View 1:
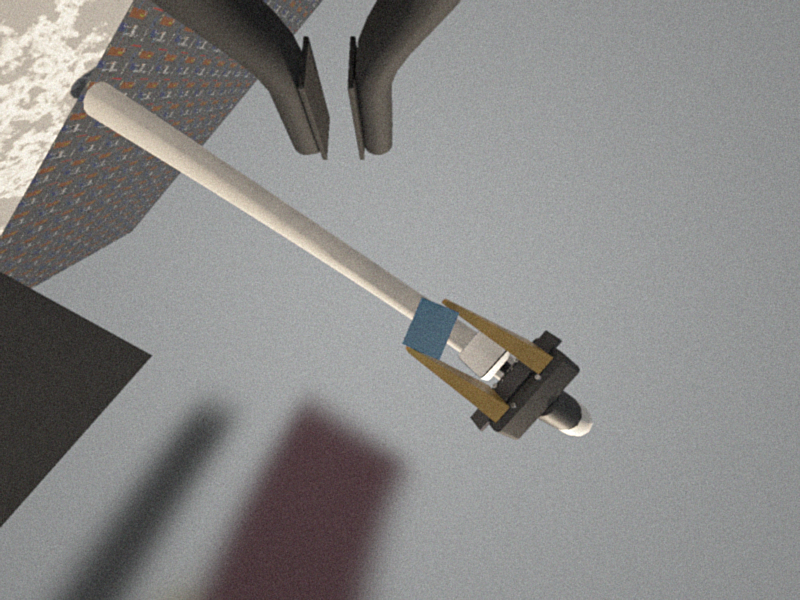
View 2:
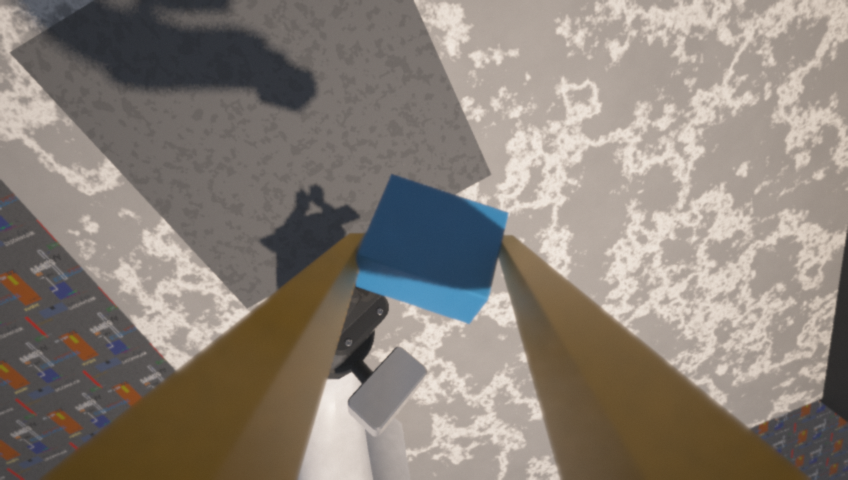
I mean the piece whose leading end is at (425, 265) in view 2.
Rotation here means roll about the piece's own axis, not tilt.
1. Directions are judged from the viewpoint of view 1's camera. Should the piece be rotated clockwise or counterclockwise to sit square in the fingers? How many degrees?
16 deg clockwise
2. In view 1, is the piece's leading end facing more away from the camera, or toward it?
Toward
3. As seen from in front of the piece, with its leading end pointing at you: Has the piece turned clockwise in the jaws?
No
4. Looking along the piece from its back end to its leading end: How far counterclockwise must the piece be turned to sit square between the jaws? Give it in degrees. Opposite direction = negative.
16
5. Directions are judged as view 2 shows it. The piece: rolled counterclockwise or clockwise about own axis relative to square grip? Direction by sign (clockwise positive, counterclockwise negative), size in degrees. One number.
16
